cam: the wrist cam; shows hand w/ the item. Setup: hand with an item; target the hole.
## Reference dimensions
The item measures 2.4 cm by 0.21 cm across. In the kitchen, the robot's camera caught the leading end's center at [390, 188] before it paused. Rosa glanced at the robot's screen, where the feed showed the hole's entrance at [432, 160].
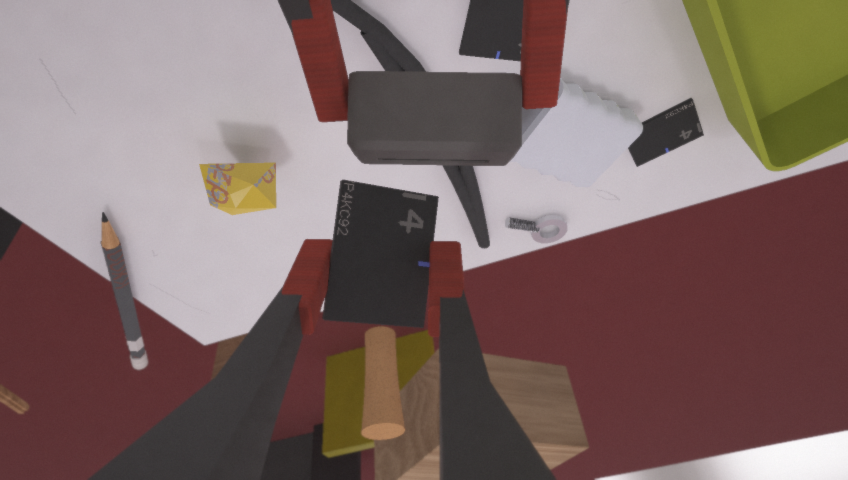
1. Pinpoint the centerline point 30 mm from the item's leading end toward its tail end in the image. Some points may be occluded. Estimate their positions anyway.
[375, 315]

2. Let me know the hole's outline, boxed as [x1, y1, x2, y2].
[377, 158, 488, 162]

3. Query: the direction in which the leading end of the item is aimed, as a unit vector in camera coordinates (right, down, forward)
[0.11, -0.99, 0.09]

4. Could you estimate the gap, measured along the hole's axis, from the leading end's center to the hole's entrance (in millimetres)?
5.0 mm

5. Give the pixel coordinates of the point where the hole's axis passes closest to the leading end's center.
[432, 183]

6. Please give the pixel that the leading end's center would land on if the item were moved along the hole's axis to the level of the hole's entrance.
[391, 167]

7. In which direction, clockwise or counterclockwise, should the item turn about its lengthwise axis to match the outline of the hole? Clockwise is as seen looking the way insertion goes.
counterclockwise

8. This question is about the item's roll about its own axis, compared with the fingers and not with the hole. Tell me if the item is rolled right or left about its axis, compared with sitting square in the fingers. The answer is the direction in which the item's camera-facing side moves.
right

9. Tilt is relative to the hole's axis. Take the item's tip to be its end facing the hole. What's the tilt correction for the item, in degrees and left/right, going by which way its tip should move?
6° left

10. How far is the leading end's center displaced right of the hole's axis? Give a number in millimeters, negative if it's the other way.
-9.4

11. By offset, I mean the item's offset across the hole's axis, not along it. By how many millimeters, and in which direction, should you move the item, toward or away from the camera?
8.5 mm toward the camera
